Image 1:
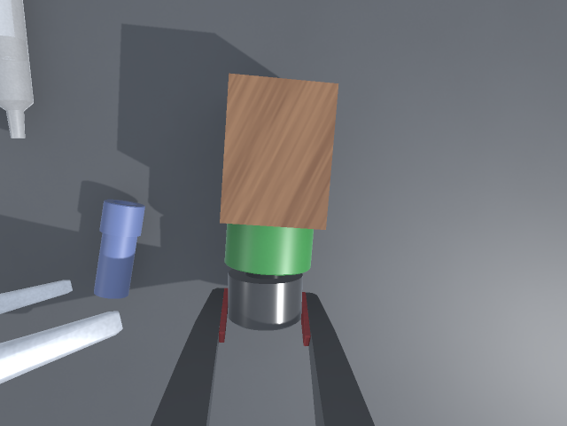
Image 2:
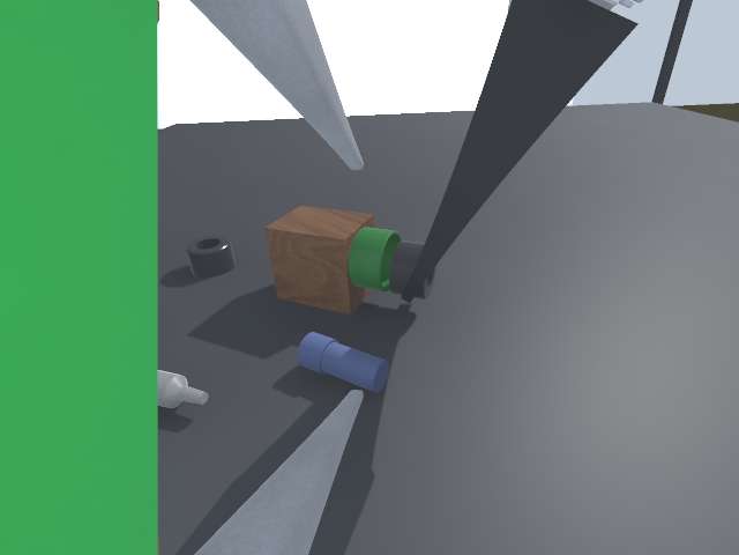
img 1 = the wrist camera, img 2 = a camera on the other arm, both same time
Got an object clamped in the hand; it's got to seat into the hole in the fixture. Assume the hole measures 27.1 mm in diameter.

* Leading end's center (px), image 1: (265, 273)
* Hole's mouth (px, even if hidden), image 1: (267, 264)
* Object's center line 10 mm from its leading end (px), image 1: (265, 300)
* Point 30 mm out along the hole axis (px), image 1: (261, 348)
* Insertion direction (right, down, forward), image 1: [0.08, -0.99, -0.10]
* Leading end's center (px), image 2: (398, 267)
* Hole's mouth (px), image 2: (391, 261)
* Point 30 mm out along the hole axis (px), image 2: (453, 271)
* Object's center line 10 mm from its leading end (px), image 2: (418, 270)
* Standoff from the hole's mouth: 3.6 mm
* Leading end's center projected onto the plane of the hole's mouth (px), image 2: (391, 266)
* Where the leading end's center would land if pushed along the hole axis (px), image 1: (266, 263)

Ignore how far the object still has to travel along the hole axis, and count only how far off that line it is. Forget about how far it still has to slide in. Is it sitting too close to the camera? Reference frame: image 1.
No

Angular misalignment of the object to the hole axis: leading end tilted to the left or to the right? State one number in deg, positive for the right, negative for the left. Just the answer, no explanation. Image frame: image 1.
-3

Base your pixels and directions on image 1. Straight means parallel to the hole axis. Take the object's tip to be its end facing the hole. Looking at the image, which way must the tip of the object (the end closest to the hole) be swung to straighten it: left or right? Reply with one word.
right

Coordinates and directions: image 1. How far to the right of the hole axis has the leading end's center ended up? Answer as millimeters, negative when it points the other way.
-0.5
